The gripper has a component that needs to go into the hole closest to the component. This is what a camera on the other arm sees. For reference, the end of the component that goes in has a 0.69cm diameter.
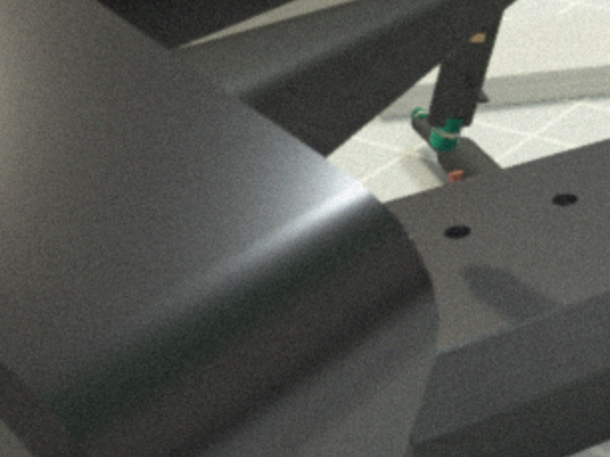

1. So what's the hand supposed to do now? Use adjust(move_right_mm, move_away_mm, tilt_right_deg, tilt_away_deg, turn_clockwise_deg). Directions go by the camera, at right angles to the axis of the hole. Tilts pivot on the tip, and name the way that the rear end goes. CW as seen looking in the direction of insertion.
adjust(0.8, 4.0, -18, 11, 0)
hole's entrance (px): (457, 232)
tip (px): (443, 143)
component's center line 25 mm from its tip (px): (466, 56)
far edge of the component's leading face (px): (443, 135)
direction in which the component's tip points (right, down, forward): [-0.29, 0.71, 0.64]
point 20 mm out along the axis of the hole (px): (449, 164)
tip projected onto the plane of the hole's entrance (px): (455, 240)
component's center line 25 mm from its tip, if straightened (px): (431, 46)
